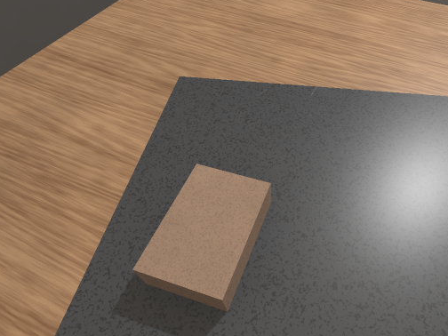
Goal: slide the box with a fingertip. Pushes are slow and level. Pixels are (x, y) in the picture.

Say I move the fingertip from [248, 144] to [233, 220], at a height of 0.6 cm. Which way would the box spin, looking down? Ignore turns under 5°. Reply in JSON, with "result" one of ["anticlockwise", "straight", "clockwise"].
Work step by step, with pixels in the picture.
In the picture, it goes mostly down.
The center of mass is at [210, 231]. Projected to the push's height, it's at [212, 235].
The push's line passes right of the center of mass.
Pushing down, right of the center of mass, turns it clockwise.
Answer: {"result": "clockwise"}
